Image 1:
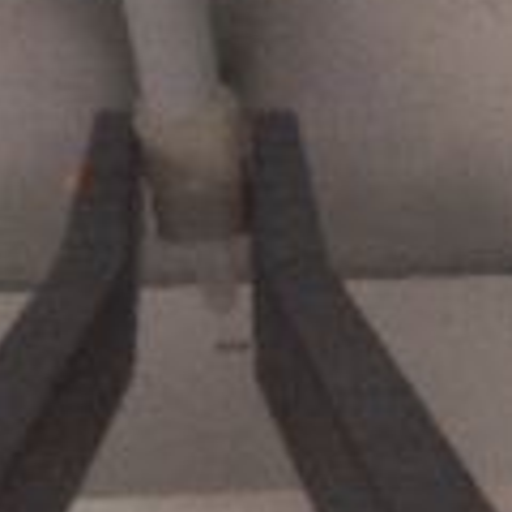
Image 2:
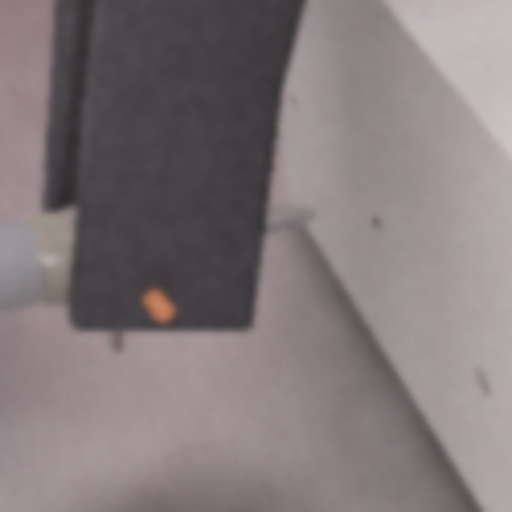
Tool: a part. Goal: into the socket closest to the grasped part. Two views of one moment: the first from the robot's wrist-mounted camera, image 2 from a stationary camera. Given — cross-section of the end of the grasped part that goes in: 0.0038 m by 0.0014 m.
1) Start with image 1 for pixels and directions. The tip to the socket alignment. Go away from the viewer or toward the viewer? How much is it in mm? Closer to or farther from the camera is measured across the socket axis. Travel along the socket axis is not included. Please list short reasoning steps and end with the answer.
Image 1: tip at (223, 315), socket at (233, 347)
Image 2: tip at (313, 213), socket at (377, 226)
Let g be the gap along the axis, d the offset away from image 1's camera, and s the offset to the right in image 1
s ≈ -1.1 mm
In image 1 it looks 3.3 mm out along the axis: 0.82 g + 0.58 d = 3.3
In image 2 it looks -1.9 mm across the axis (down is positive): 0.9 d - 0.44 s = -1.9
Solving: g = 5.9 mm, d = -2.6 mm
Answer: away, 2.6 mm
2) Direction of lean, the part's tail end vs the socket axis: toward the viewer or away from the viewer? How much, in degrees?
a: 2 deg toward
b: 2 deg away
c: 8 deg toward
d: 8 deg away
a
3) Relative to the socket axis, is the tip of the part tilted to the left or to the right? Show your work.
Tip at (223, 315)
30 mm back along its center line: (175, 59)
If it were straight, that would be at (220, 51)
The difference has a component of 44.6 px to the left
At about 10.52 px/mm, that's 44.6 / 10.52 = 4.2 mm
Its tail end leans asin(4.2 / 30) = 8° that way, so its tip points to the right
Answer: right
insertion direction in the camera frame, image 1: [0.01, 0.87, 0.49]
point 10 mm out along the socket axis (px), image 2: (267, 242)
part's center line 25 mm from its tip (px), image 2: (37, 262)
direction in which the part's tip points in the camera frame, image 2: [0.89, -0.17, 0.42]
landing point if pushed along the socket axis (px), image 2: (379, 203)
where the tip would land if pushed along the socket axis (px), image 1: (223, 361)
